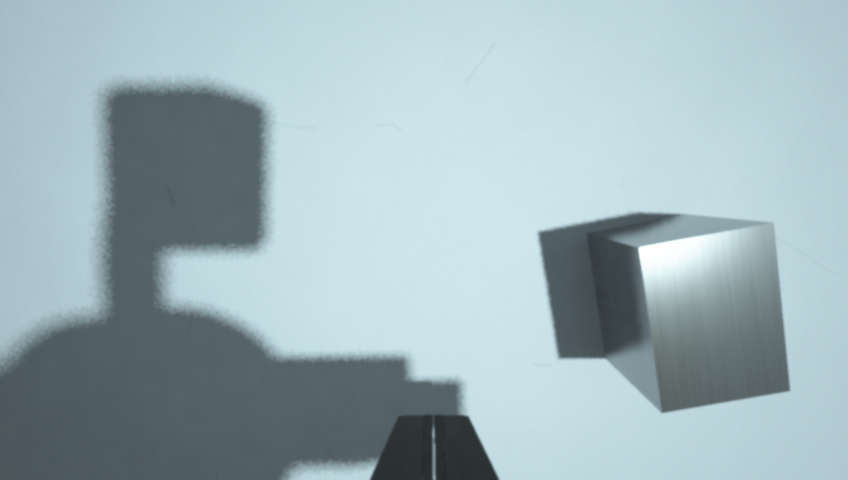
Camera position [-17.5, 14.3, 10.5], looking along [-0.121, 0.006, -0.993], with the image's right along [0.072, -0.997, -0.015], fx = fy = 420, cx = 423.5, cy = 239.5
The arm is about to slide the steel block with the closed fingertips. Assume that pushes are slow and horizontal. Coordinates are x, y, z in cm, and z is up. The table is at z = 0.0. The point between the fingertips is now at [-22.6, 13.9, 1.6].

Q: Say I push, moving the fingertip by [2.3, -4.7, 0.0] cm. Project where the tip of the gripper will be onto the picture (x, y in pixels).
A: [657, 339]

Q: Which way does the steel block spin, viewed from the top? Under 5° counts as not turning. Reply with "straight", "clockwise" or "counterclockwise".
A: counterclockwise
